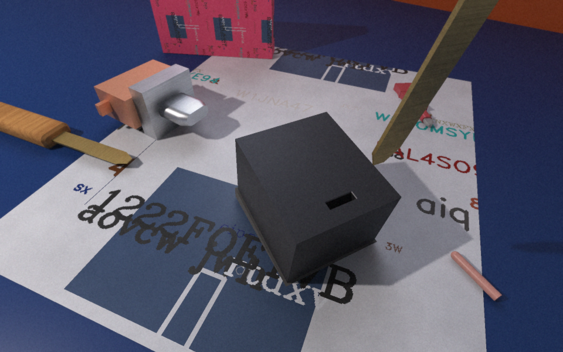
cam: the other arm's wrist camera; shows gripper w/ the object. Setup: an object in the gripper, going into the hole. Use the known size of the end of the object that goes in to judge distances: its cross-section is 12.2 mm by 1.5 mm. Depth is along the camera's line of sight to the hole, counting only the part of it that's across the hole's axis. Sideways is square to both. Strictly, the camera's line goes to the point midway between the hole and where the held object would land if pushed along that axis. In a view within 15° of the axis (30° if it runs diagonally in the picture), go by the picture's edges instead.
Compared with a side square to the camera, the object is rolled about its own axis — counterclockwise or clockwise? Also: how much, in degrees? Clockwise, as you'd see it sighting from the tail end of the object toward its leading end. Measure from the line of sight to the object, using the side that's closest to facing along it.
clockwise, 32.7°
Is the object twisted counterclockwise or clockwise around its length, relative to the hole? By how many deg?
clockwise, 3.2°
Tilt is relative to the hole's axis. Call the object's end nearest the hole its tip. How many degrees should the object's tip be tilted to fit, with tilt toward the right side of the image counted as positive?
4.3°
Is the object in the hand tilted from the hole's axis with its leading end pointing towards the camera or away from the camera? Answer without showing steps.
away
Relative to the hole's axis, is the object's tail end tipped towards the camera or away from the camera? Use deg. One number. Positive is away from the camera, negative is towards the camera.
-2.6
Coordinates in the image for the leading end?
[378, 163]
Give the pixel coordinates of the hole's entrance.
[341, 200]
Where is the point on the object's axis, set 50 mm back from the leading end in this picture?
[446, 52]
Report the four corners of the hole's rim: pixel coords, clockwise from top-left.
[325, 202], [351, 191], [356, 198], [330, 209]
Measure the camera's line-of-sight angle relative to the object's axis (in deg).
43.4°
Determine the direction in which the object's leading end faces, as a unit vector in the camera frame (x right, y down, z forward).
[-0.12, 0.56, 0.82]
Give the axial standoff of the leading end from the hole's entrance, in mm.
29.0 mm
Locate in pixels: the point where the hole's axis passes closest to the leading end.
[357, 159]
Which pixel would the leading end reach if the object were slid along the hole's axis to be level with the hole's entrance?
[359, 203]
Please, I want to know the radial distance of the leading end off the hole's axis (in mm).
8.4 mm
